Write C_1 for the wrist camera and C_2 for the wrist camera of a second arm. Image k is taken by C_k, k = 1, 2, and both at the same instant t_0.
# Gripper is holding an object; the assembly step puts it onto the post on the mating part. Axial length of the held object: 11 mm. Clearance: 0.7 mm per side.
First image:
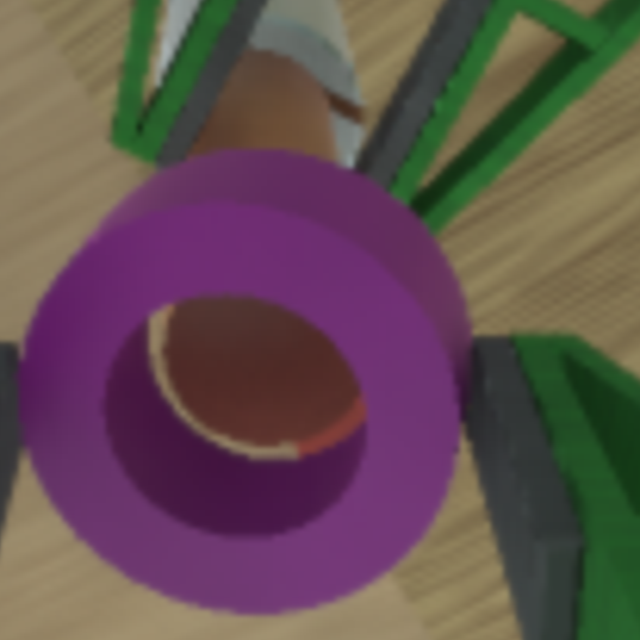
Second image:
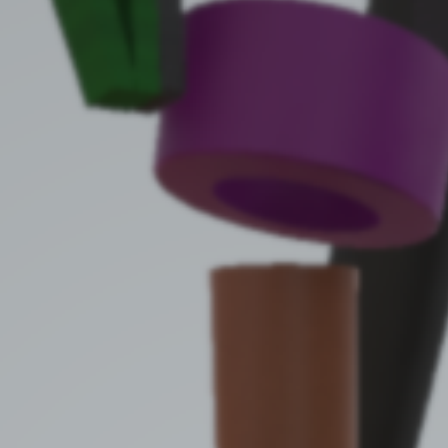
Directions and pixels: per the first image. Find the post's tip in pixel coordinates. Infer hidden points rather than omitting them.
(268, 351)
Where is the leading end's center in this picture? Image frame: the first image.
(267, 347)
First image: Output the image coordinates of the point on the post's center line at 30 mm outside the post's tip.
(278, 583)
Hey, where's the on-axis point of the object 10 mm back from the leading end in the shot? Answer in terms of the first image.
(237, 413)
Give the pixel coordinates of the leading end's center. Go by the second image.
(296, 206)
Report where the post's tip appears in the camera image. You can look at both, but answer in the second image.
(283, 271)
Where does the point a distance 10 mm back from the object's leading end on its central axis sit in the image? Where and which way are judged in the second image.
(314, 83)
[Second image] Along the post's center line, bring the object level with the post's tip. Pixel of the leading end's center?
(296, 268)
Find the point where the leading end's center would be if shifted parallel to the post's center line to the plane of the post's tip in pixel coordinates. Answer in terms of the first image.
(266, 317)
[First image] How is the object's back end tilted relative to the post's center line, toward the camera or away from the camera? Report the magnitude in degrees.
0 degrees
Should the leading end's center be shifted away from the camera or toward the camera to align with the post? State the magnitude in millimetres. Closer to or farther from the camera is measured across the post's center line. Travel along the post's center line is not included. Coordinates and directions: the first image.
Away, 2.4 mm
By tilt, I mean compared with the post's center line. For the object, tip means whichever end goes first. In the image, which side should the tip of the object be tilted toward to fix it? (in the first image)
Left
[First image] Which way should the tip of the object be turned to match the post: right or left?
Left
